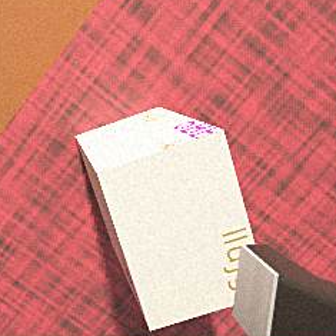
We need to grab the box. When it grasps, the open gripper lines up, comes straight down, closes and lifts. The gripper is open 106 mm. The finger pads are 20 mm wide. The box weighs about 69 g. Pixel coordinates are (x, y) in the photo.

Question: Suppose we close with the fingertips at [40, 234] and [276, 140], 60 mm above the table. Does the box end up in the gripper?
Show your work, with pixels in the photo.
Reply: Way in: clear.
The fingers overlap it by 24 mm from their tips.
Width at the pads: 48 mm
Once gripped, the pads press on it head-on.
Weight: about 69 g
Center of mass: [155, 201], 13 mm horizontally from the middle of where it's gripped
The pads can hold that.
Answer: Yes.
